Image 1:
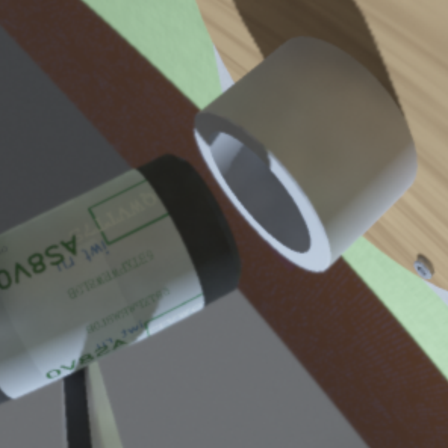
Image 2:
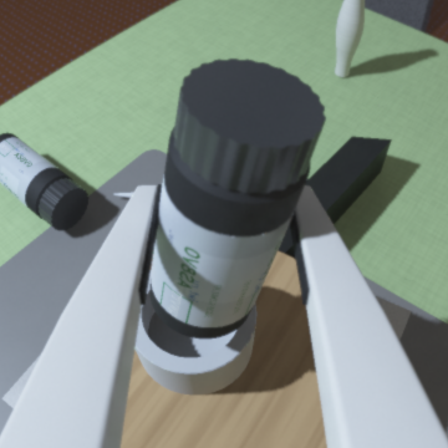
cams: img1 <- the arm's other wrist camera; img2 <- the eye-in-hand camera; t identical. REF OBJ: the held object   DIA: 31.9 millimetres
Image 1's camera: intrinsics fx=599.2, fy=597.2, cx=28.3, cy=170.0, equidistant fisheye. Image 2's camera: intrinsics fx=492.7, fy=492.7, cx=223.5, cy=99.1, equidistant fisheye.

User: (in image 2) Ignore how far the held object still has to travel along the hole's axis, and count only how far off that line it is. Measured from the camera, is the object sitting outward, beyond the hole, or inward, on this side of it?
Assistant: Inward

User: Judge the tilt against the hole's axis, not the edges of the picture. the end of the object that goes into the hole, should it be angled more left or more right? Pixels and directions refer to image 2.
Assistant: right

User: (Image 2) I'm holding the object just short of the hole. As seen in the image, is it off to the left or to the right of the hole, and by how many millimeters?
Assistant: To the right, 3.8 mm

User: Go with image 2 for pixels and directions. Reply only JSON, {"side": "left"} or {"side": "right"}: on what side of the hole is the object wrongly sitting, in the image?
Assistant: {"side": "right"}

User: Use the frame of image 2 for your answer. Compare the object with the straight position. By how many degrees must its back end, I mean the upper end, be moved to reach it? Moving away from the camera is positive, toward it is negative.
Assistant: -4.1°

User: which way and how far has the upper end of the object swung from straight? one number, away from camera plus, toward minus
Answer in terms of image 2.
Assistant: +4.1°
